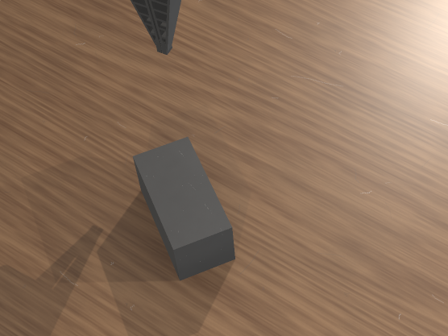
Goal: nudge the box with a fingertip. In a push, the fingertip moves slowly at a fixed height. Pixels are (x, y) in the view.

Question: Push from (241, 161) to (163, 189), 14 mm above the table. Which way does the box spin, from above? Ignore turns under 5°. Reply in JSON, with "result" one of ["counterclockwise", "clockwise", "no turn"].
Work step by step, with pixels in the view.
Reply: In the view, it goes mostly left.
The center of mass is at (184, 207). Projected to the push's height, it's at (185, 214).
The push's line passes above the center of mass.
Pushing left, above the center of mass, turns it counterclockwise.
Answer: {"result": "counterclockwise"}
